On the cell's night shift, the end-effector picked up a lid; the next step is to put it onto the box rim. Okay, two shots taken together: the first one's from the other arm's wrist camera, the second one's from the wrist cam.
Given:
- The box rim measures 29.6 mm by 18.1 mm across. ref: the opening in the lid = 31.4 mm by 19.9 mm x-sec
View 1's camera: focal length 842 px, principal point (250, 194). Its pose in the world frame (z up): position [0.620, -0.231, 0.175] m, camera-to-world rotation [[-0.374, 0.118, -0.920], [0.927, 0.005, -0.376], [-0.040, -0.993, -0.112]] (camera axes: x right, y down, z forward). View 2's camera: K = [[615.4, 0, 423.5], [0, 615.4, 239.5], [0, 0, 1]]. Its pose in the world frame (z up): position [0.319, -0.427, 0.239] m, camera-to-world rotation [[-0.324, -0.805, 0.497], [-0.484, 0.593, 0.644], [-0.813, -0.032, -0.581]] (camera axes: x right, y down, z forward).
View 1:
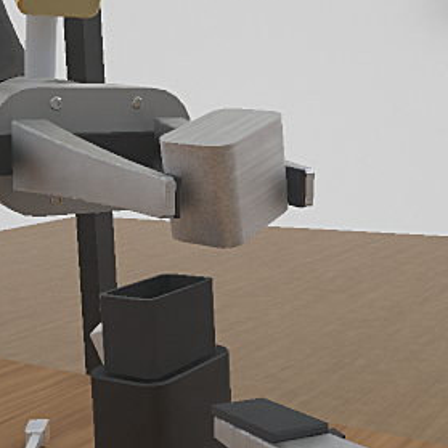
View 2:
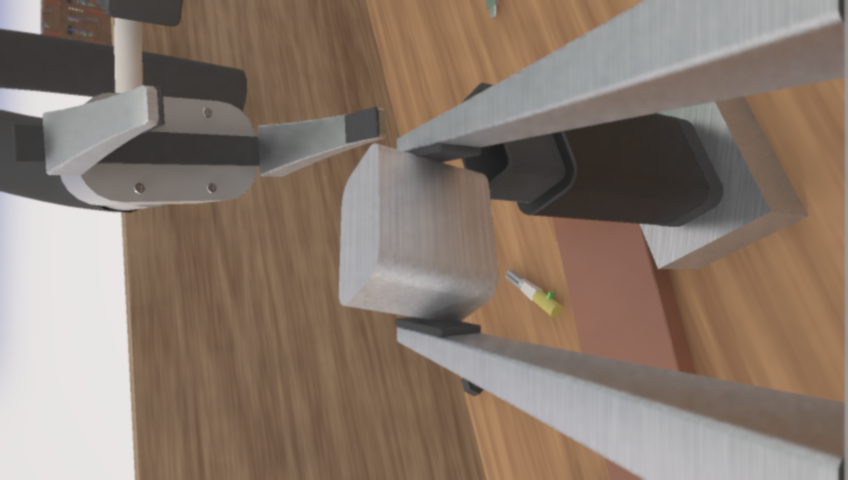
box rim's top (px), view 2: (479, 140)
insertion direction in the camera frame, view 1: [0.04, 0.99, 0.11]
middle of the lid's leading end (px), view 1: (231, 222)
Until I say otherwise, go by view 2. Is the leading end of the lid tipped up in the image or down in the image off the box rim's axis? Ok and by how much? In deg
8° down
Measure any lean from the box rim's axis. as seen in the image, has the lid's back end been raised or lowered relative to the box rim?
it's been raised.
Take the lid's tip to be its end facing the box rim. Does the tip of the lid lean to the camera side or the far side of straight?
It leans to the camera side, by 12°.
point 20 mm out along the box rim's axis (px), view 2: (421, 130)
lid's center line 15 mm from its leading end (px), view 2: (415, 236)
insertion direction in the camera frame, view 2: [0.81, 0.03, 0.58]
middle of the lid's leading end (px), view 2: (468, 248)
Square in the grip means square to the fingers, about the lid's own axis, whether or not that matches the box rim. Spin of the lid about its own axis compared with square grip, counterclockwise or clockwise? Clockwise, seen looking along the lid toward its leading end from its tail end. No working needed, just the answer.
counterclockwise
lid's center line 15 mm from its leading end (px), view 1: (227, 174)
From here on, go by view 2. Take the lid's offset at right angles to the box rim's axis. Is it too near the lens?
Yes
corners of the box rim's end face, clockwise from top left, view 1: (95, 294), (164, 272), (216, 277), (149, 301)
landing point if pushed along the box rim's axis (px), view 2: (505, 249)
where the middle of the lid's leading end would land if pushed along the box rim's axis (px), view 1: (233, 264)
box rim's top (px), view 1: (157, 286)
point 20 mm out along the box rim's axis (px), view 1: (153, 212)
